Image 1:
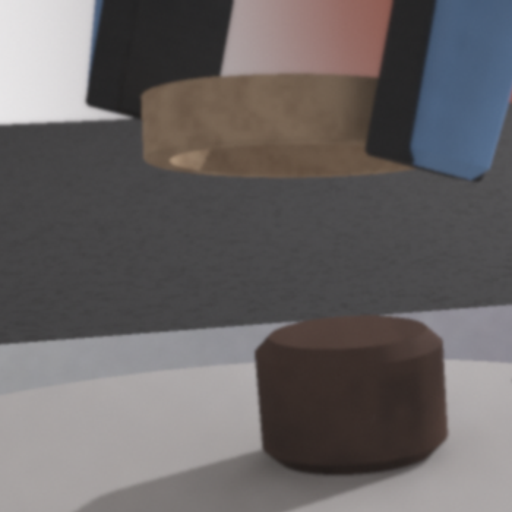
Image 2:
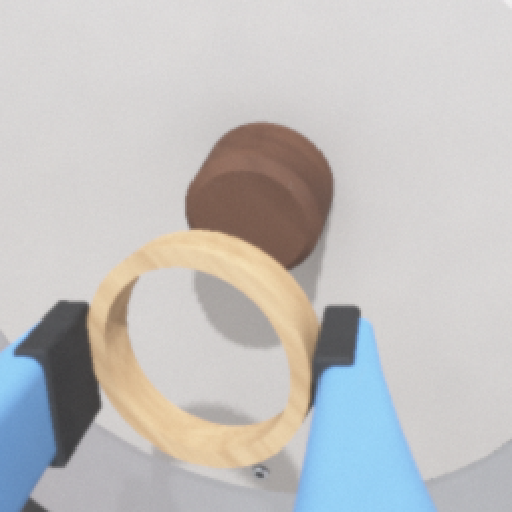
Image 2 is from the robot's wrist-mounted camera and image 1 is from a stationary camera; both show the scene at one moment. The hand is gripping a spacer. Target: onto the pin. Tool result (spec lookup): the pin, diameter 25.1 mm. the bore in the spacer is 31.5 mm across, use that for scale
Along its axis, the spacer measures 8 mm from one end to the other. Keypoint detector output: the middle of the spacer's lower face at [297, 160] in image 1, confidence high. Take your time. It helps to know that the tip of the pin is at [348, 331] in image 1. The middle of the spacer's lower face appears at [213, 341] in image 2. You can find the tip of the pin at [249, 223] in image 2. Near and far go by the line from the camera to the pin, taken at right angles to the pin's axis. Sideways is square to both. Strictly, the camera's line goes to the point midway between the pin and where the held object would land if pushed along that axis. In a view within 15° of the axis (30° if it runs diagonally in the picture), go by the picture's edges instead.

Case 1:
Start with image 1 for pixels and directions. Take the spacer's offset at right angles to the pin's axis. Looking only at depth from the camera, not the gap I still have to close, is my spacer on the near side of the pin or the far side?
It's on the near side.
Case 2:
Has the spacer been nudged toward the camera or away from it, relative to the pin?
Toward it
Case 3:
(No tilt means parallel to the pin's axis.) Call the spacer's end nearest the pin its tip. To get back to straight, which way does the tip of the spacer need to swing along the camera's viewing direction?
Away from the camera
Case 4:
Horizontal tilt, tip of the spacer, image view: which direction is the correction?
Right
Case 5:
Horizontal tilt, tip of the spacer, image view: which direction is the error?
Left
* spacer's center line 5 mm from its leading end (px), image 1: [295, 121]
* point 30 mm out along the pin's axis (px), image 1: [333, 105]
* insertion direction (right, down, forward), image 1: [0.02, 0.97, 0.26]
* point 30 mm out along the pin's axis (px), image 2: [200, 328]
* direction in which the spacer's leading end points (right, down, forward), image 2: [0.22, -0.29, 0.93]
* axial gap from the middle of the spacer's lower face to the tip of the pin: 23.8 mm
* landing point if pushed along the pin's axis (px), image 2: [249, 258]
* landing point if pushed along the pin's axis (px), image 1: [310, 342]
